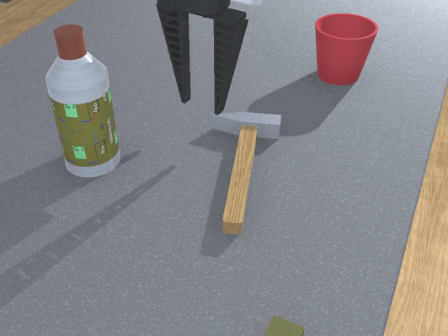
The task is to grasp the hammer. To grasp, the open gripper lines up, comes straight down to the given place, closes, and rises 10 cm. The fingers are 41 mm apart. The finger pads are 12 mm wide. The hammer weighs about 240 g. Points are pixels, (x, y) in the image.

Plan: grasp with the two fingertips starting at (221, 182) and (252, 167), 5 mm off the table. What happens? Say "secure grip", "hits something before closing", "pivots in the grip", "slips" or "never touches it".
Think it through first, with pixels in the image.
Way in: a finger hits the hammer at (251, 157).
Answer: hits something before closing
